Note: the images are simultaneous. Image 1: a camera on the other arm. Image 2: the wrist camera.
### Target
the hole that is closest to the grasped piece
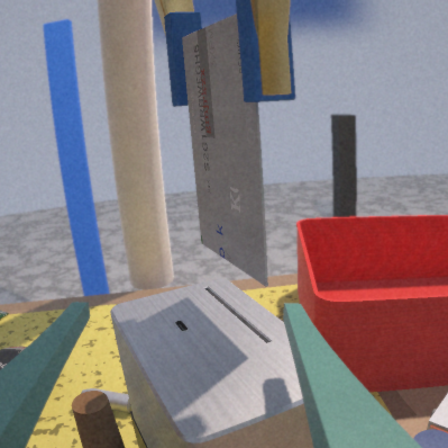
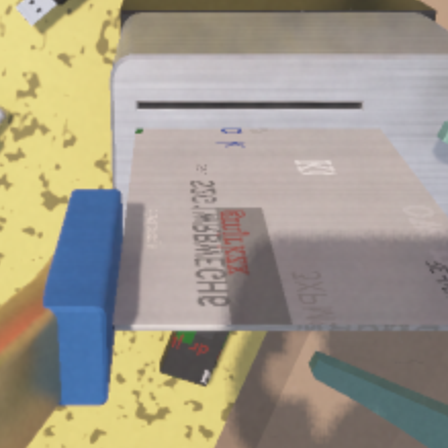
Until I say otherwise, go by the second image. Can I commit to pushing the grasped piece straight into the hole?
Yes. It's lined up and straight, so guide it straight in.
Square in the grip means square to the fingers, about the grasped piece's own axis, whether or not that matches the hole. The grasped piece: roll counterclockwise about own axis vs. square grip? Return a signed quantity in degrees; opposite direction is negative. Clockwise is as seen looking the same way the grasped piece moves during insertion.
0
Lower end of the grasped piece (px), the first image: x=230, y=262
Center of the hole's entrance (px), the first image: x=233, y=311
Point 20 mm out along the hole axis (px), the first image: x=229, y=263
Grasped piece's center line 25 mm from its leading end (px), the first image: x=225, y=196
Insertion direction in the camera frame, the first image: [0.08, 0.92, 0.37]
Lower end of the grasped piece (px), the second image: x=257, y=129
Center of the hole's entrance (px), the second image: x=249, y=105
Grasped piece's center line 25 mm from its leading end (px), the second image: x=270, y=168
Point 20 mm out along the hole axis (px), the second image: x=257, y=130
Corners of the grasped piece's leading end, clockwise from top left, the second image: x=142, y=128, x=373, y=128, x=373, y=131, x=142, y=131
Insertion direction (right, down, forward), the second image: [0.00, -0.37, 0.93]
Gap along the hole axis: 20.4 mm
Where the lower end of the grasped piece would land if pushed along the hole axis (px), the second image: x=249, y=104
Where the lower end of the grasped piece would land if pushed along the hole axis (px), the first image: x=233, y=310
